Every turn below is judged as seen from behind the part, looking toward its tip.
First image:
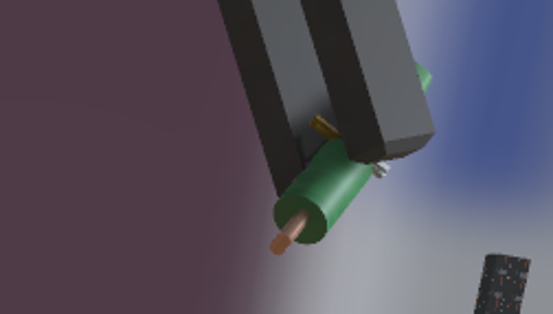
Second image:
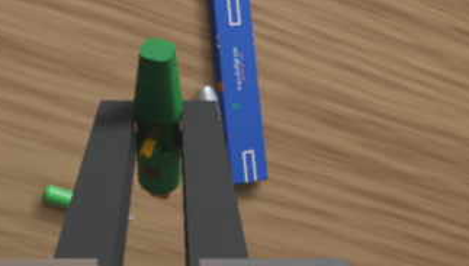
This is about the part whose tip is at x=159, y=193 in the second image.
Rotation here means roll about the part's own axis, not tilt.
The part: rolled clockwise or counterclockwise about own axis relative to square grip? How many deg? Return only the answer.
clockwise, 18°
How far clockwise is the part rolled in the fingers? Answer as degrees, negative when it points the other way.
+18
